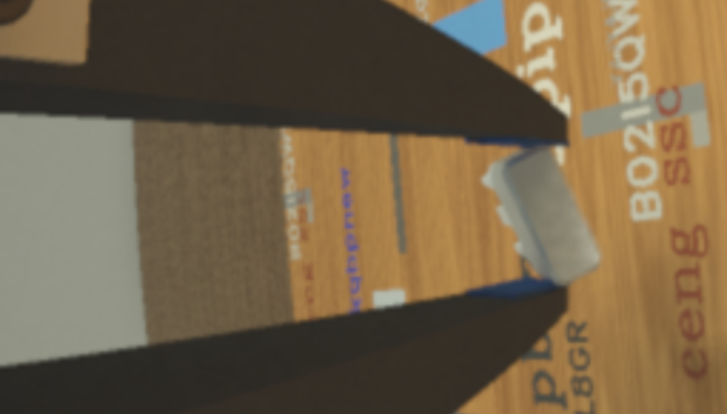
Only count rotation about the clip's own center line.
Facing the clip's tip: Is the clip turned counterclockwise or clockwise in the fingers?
Clockwise

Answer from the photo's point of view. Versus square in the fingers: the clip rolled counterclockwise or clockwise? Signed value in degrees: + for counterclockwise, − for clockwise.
26

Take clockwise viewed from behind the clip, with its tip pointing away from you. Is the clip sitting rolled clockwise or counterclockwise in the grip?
Counterclockwise
